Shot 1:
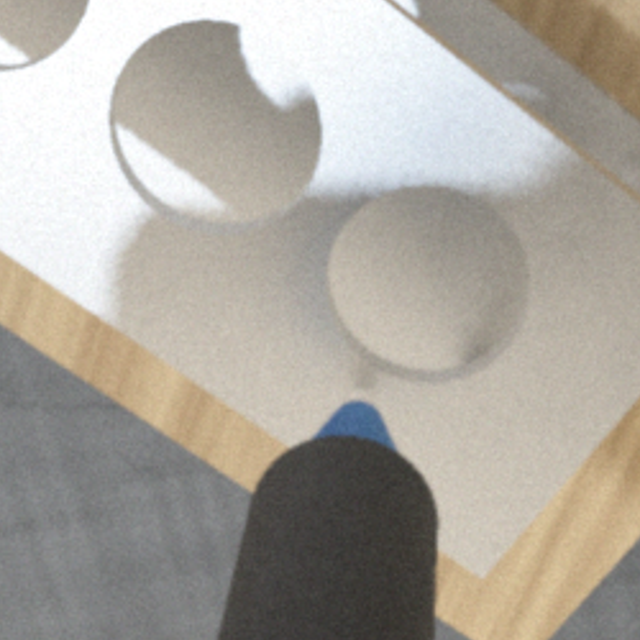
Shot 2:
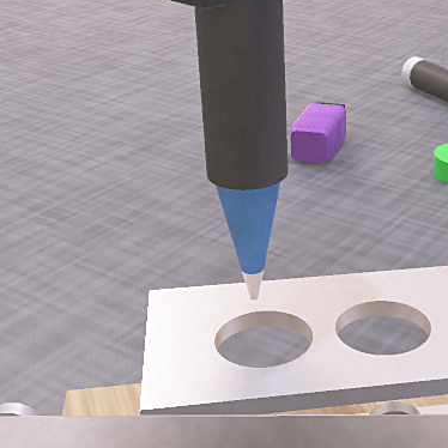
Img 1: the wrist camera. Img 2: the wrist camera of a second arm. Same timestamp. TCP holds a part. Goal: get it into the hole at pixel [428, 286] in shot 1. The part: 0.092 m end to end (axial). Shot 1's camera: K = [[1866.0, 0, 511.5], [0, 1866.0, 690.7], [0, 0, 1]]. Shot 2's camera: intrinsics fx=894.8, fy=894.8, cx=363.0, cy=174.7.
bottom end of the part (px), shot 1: [361, 395]
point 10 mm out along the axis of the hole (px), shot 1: [425, 318]
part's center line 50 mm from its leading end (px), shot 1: [332, 608]
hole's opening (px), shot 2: [264, 337]
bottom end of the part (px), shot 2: [254, 298]
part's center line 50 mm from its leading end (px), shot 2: [243, 97]
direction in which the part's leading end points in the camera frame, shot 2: [-0.01, 0.91, 0.42]
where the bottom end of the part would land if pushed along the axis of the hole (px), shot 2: [254, 305]
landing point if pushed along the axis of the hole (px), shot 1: [362, 389]

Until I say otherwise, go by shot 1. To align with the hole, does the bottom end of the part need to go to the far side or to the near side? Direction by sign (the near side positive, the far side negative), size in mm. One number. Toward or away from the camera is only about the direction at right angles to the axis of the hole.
13

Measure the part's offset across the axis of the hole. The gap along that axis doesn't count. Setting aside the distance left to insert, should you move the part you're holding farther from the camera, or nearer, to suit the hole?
Nearer

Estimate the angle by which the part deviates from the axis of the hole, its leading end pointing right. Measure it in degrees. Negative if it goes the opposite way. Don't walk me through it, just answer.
0

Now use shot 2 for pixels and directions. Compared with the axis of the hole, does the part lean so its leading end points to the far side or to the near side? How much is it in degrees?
far side, 1°

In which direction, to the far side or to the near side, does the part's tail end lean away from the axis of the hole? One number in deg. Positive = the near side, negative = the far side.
1
